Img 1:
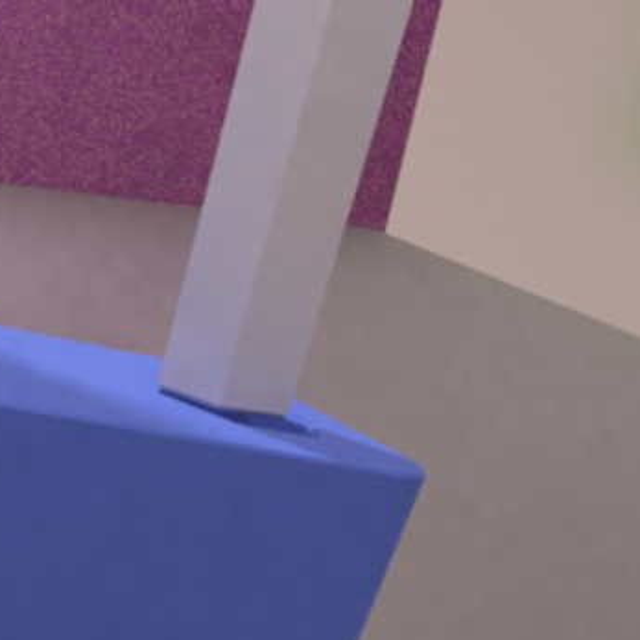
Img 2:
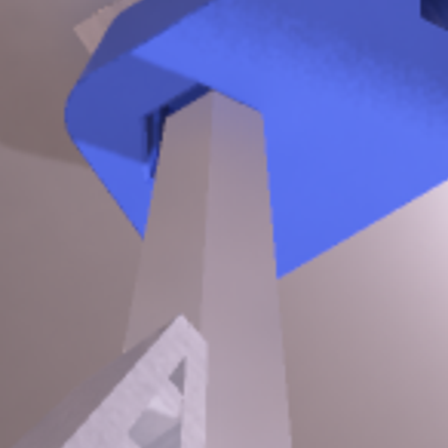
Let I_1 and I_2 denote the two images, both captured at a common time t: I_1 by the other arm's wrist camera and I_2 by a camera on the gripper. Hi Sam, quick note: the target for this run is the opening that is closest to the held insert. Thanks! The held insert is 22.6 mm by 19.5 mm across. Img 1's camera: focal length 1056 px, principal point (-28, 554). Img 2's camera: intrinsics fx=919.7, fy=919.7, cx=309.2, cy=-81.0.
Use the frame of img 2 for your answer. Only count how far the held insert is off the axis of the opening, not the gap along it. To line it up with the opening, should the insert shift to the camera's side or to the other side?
the other side
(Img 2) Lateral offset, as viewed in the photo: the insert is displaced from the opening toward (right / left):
Right
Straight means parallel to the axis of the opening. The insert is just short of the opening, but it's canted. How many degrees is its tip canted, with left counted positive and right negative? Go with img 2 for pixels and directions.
+2.3°
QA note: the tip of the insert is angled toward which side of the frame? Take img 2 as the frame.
Left
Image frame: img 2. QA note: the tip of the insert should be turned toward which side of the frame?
Right
